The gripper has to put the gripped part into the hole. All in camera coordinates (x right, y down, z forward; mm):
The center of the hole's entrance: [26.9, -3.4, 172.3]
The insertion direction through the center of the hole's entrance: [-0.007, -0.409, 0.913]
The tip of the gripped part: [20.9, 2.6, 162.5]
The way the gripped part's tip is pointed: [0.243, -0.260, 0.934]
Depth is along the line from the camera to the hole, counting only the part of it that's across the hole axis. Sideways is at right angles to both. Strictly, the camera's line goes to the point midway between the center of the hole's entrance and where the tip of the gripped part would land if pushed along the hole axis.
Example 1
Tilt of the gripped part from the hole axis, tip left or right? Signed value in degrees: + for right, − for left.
11
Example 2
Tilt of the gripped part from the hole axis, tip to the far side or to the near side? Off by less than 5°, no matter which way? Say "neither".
Far side
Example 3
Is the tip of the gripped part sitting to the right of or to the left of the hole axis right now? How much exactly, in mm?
Left, 6 mm
